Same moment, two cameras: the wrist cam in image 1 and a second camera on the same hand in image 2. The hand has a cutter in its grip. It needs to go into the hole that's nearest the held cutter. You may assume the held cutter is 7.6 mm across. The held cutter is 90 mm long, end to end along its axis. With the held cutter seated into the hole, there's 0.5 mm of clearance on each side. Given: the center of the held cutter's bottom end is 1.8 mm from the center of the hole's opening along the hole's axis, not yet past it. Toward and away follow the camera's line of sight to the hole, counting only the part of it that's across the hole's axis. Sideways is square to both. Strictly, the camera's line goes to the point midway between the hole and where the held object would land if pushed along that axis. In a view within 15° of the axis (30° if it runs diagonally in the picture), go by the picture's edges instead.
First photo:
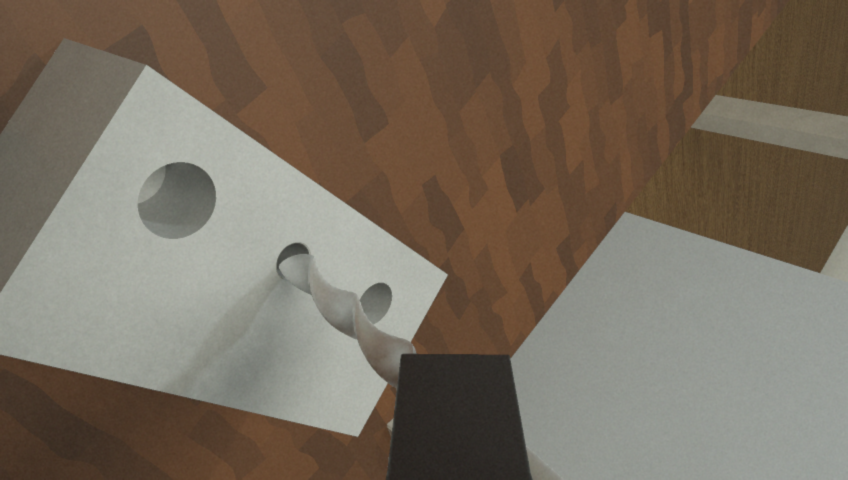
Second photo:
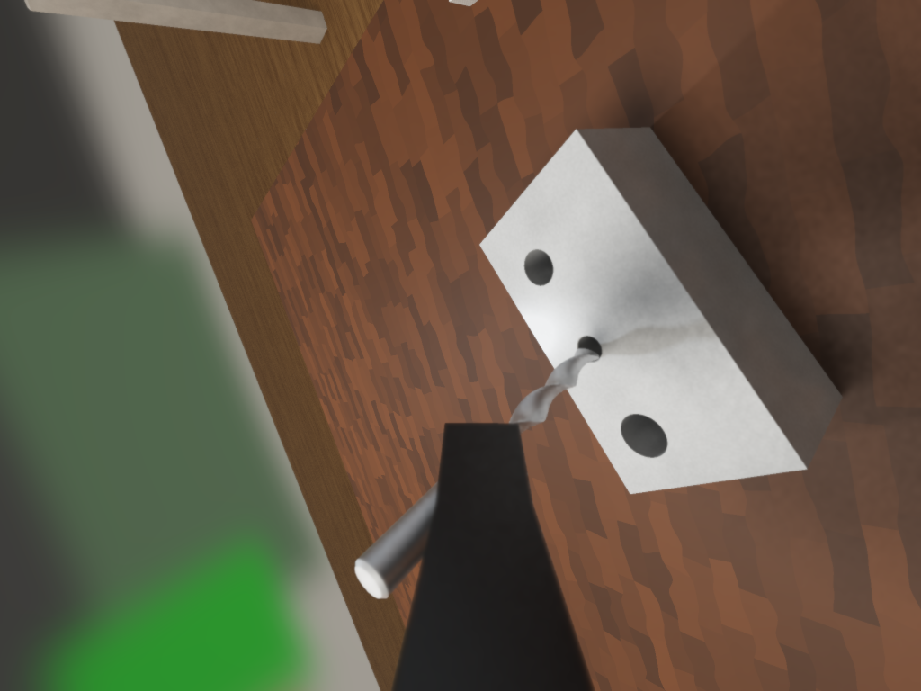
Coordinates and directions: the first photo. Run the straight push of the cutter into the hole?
No. Swing the cutter's back end 7° up in the image and 8° farther from the camera, pivoting on its leading end. Shift the cutter 1.2 mm farther from the camera. Then push it straight in.
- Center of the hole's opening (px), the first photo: [294, 261]
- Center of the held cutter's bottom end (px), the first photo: [295, 262]
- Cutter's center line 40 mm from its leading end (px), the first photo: [390, 354]
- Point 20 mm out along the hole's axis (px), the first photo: [350, 295]
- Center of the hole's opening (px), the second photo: [588, 348]
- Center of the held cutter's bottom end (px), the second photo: [587, 354]
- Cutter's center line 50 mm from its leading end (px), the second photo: [501, 443]
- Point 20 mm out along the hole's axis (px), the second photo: [550, 371]
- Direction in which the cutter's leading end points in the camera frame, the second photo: [0.60, -0.39, 0.69]
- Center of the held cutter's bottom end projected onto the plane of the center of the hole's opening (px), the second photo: [590, 352]
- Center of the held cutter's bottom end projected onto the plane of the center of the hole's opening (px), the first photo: [290, 259]
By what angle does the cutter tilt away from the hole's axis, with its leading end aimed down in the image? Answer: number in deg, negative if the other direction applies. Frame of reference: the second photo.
-8
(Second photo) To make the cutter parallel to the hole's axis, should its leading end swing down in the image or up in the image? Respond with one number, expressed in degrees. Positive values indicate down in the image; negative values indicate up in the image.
8
